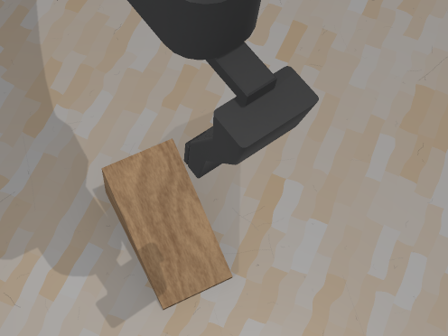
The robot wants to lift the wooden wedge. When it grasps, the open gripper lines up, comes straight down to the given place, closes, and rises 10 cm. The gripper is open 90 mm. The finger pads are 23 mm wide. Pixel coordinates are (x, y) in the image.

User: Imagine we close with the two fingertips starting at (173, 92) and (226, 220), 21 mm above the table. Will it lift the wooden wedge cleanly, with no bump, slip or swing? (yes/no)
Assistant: no
